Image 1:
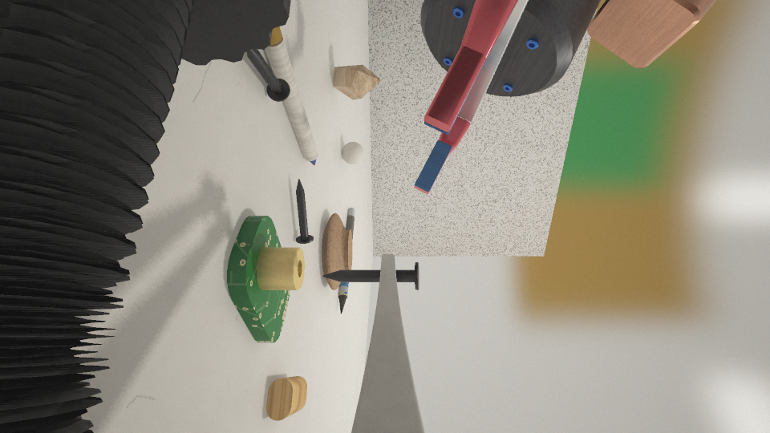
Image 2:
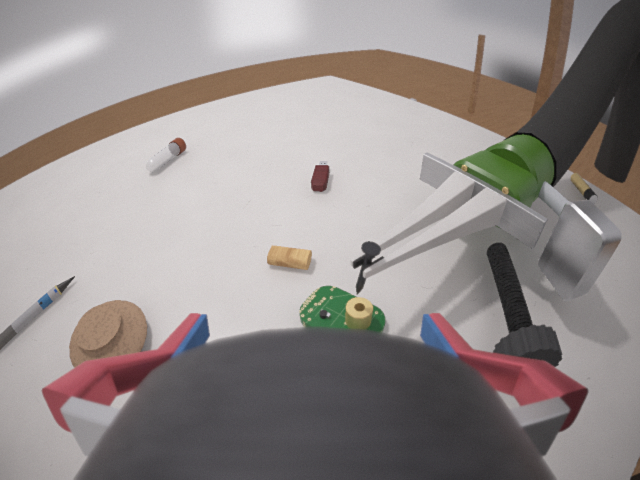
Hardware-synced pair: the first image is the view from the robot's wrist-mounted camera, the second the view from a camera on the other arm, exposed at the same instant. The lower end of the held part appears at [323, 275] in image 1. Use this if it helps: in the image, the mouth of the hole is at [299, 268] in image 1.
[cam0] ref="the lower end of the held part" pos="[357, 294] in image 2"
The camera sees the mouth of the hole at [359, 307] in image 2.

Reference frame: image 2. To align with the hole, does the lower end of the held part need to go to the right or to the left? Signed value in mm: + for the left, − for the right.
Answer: -2.1

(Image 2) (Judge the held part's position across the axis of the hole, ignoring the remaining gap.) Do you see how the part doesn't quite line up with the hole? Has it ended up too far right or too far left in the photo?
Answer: It's ended up too far left.

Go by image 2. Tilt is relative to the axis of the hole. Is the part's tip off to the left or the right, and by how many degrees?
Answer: The left, 8°

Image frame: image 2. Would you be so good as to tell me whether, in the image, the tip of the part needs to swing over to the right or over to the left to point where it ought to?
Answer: It needs to swing 8° over to the right.

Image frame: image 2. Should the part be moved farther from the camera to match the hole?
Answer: No

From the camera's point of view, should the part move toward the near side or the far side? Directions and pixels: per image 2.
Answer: Toward the near side.

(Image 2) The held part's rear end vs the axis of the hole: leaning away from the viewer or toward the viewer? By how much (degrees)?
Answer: away, 2°

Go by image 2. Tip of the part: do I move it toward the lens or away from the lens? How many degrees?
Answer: Away from the lens, 2°
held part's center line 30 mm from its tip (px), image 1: [406, 276]
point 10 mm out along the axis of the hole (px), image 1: [327, 268]
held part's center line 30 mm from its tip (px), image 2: [369, 254]
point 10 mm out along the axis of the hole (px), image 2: [360, 295]
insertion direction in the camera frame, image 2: [0.04, 0.75, 0.66]
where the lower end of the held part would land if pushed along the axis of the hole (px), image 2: [356, 303]
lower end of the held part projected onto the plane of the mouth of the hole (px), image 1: [300, 275]
